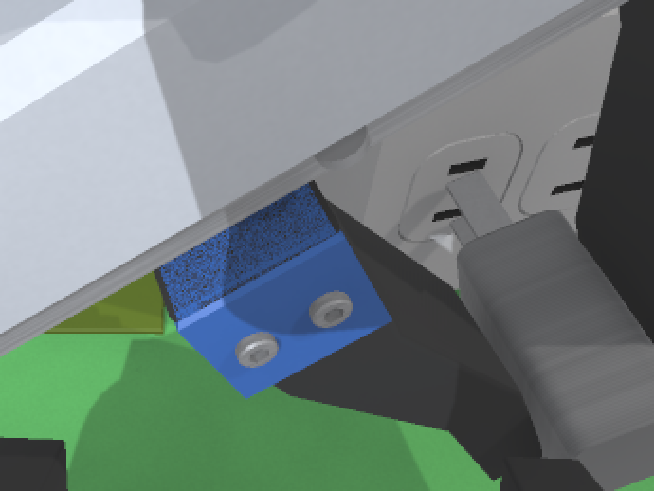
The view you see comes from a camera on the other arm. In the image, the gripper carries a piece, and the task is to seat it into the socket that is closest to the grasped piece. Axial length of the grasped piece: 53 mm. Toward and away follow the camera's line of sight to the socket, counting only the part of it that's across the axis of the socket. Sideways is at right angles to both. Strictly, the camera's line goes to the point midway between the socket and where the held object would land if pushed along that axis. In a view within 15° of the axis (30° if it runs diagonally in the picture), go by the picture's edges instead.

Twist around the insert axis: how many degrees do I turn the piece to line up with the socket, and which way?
19°, clockwise
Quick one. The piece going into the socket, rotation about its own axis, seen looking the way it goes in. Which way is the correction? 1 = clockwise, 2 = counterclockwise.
1
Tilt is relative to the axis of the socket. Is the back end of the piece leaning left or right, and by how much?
Left, 2°
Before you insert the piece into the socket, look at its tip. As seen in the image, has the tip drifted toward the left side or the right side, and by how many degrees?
The right side, 2 degrees
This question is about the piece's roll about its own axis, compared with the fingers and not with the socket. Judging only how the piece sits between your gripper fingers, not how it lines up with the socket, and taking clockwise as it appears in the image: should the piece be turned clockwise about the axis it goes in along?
No
